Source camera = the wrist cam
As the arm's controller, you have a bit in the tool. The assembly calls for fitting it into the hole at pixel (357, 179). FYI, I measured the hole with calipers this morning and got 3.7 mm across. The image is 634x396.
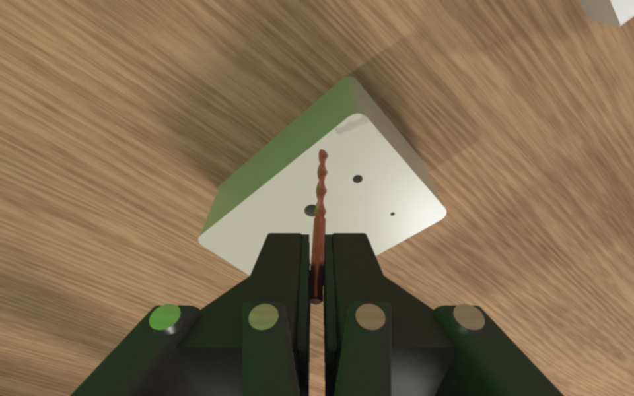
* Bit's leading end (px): x=323, y=152
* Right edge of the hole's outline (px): x=362, y=178
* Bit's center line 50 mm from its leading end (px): x=315, y=297
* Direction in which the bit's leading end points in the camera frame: [0.05, -0.72, 0.70]
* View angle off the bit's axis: 38°
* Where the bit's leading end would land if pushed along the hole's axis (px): x=323, y=140

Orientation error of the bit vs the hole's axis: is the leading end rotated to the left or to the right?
Right

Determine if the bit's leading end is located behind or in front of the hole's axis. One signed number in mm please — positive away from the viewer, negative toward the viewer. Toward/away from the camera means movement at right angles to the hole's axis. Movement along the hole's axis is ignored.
-17.4

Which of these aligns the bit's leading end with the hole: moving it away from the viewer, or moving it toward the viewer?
Away

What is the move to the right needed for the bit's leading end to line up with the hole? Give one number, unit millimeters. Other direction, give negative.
10.5

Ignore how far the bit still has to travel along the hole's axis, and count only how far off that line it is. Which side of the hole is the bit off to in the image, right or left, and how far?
Left, 10.5 mm

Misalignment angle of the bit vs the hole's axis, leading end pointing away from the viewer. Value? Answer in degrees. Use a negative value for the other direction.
-7

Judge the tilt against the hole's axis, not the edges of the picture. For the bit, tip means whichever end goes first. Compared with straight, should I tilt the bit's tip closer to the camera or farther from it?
Farther from the camera.
